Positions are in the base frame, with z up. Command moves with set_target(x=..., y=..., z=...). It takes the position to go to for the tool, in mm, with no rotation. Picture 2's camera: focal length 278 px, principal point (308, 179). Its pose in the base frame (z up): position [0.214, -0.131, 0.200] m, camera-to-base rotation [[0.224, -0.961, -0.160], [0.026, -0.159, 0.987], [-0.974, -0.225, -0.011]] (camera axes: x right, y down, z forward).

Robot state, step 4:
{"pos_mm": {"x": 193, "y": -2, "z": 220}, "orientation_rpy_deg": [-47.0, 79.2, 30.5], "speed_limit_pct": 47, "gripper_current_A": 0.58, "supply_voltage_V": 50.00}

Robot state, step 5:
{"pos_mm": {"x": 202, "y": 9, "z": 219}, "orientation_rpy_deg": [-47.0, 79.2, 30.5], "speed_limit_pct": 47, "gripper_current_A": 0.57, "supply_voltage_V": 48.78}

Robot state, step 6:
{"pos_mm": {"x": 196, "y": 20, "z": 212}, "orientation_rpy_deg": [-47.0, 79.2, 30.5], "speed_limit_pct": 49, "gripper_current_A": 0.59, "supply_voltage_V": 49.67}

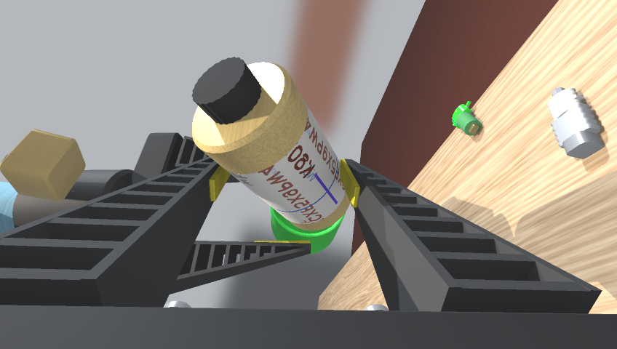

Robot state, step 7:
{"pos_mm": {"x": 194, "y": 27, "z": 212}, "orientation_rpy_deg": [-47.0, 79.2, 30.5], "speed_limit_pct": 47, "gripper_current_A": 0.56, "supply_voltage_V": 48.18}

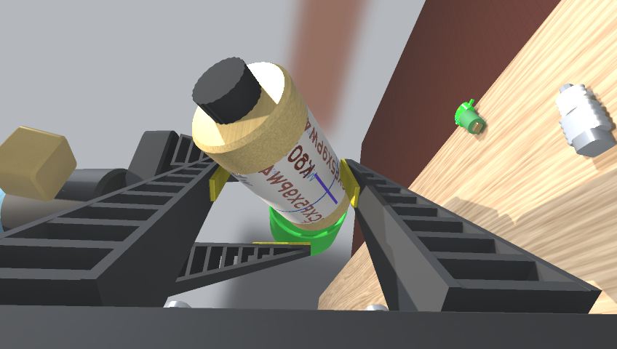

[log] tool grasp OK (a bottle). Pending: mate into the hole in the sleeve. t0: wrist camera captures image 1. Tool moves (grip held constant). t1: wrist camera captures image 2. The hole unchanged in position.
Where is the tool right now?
{"x": 194, "y": 27, "z": 212}
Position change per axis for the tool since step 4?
{"x": 1, "y": 29, "z": -8}
